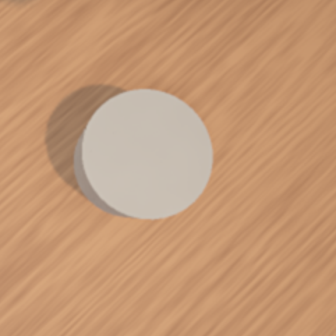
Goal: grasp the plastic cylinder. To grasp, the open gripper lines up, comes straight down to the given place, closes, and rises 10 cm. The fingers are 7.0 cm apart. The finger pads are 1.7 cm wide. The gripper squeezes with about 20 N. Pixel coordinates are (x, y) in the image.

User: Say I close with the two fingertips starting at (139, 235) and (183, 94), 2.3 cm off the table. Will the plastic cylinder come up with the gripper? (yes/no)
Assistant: yes
